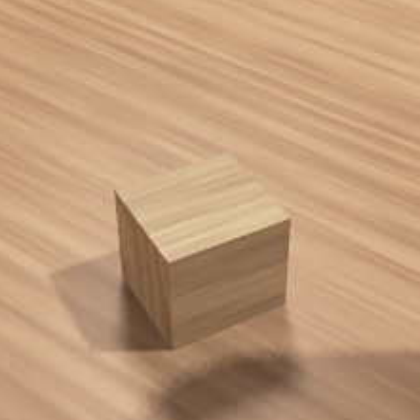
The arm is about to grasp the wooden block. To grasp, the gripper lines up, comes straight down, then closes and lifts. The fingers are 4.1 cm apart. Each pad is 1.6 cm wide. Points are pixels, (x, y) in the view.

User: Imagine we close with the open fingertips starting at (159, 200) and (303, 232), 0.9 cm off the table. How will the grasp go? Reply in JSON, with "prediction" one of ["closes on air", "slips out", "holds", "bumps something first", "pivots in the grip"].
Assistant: {"prediction": "slips out"}
